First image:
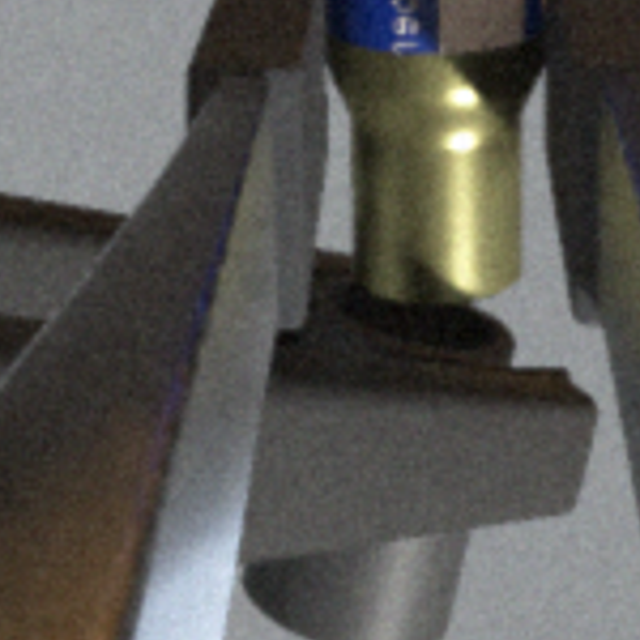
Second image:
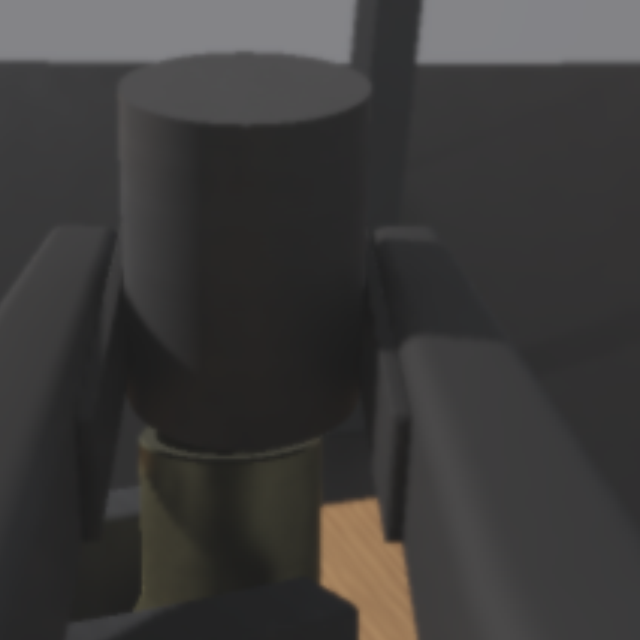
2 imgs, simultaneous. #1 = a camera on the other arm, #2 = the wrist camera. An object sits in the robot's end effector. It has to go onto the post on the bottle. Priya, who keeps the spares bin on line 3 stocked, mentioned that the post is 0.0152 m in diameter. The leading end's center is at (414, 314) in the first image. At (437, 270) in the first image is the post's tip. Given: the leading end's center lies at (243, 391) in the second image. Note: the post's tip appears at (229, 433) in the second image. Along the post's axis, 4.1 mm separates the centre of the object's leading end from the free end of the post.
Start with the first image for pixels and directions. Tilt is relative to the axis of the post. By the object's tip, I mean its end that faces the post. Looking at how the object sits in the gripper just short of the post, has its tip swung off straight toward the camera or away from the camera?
Its tip has swung 7° away from the camera.
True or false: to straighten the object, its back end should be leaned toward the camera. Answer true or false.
false
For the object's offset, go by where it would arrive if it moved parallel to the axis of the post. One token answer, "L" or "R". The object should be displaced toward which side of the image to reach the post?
R
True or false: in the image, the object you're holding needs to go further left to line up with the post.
False
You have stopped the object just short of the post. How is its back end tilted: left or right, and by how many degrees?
Left, 14°
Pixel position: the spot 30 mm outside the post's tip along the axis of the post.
(441, 583)
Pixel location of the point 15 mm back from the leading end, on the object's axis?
(374, 476)
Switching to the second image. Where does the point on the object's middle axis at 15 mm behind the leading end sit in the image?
(244, 225)
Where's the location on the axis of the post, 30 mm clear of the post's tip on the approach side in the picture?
(224, 77)
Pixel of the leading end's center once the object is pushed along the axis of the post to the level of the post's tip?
(243, 439)
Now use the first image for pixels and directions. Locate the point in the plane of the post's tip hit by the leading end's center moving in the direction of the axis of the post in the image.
(413, 270)
